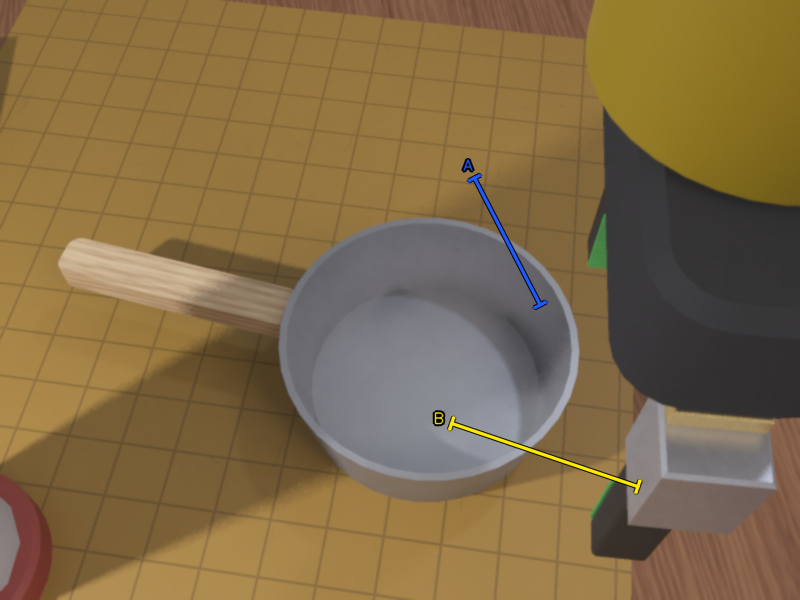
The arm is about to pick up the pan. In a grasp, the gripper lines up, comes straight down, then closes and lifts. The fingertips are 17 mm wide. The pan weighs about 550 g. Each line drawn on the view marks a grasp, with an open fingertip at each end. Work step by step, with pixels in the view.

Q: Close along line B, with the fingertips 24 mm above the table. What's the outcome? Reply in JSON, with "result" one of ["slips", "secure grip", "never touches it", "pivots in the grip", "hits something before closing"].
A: Open fingertips: [451, 423] and [637, 486]
Way in: clear.
The fingers overlap it by 30 mm from their tips.
Width at the pads: 15 mm
Once gripped, the pads press on it about 15° from head-on.
Weight: about 550 g
Center of mass: [411, 366], 76 mm horizontally from the middle of where it's gripped
That's more twist than the pads can resist.
Answer: {"result": "pivots in the grip"}
